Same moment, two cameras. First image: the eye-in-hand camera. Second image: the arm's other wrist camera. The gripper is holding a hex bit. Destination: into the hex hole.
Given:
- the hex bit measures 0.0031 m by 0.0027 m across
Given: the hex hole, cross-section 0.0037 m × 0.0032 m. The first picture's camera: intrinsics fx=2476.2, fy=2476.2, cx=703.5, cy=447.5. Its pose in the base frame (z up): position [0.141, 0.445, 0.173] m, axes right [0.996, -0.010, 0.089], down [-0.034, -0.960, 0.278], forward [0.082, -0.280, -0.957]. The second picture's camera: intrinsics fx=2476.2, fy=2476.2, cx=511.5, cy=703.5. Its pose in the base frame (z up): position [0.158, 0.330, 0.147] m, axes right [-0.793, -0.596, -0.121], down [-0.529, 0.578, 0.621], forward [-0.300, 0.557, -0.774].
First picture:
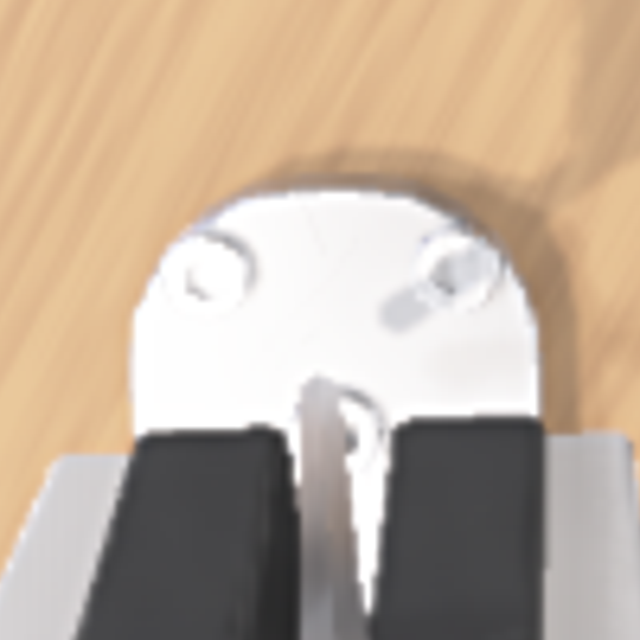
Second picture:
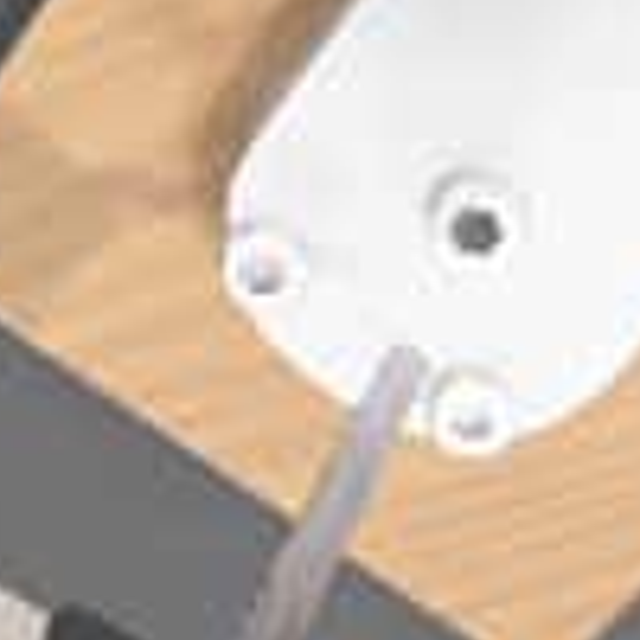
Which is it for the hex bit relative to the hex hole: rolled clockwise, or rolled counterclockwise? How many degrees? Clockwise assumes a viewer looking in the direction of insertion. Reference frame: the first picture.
Can't tell exactly from this view: probably between 22 deg clockwise and 10 deg counterclockwise. I'd look again from closer, or from another side.

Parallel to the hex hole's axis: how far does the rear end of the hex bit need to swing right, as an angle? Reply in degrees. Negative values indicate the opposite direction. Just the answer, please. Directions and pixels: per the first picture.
-3

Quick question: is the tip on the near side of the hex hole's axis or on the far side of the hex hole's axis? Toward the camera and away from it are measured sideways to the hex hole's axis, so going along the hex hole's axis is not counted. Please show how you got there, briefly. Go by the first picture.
The first picture: tip at [320, 396], hex hole at [333, 437]
The second picture: tip at [407, 359], hex hole at [475, 232]
Let g be the gap along the axis, d the offset away from the first picture's camera, and s the offset to the right in the first picture
s ≈ -1.4 mm
In the first picture it looks -2.4 mm out along the axis: 0.28 g + 0.96 d + 0.01 s = -2.4
In the second picture it looks 8.2 mm out along the axis: 0.48 g - 0.7 d - 0.52 s = 8.2
Solving: g = 8.4 mm, d = -4.9 mm
Answer: near side

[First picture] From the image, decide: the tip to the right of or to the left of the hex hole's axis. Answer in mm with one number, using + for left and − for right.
1.4

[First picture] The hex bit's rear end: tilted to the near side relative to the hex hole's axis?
yes
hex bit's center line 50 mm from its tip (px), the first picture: [332, 595]
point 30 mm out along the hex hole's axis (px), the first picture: [303, 586]
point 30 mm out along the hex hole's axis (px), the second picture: [398, 508]
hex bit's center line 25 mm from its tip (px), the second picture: [282, 611]
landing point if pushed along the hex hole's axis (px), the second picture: [428, 290]
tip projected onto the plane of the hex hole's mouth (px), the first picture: [327, 363]

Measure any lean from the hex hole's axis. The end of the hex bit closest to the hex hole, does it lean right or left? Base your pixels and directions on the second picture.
It leans right.
